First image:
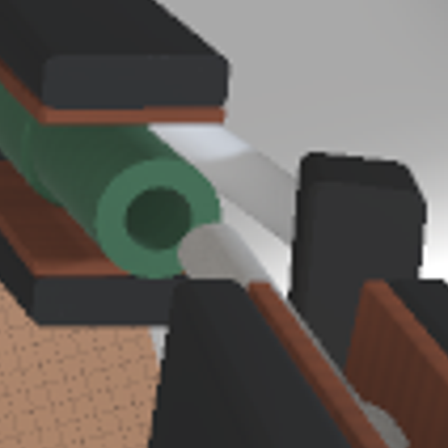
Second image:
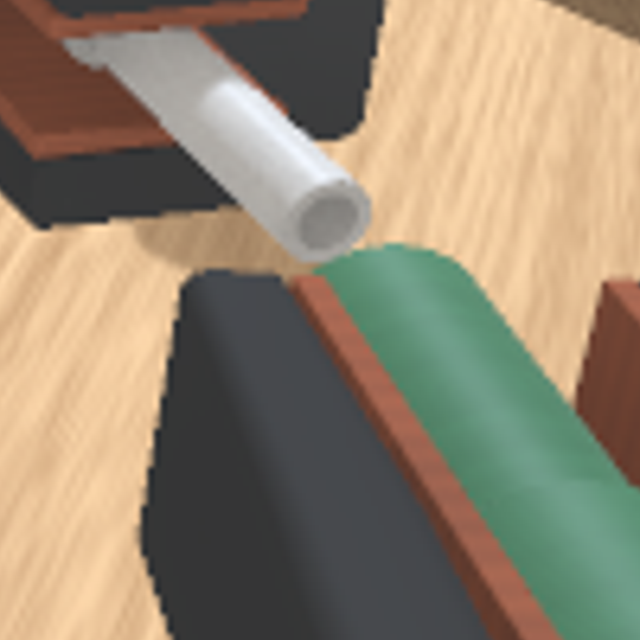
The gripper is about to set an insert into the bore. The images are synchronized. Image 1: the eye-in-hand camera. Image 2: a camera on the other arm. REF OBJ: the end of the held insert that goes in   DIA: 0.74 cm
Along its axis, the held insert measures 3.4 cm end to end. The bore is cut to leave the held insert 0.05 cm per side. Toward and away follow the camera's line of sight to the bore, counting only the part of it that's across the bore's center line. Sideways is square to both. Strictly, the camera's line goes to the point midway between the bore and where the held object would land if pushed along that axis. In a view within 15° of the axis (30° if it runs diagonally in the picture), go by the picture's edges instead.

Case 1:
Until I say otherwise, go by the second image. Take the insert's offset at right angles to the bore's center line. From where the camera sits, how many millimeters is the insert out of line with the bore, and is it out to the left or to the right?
1.6 mm, to the right

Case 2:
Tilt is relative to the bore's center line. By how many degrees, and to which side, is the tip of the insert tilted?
9° to the right

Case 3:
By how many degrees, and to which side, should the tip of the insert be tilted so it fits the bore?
9° to the left

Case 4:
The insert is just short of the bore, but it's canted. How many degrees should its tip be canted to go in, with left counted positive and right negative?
+9°
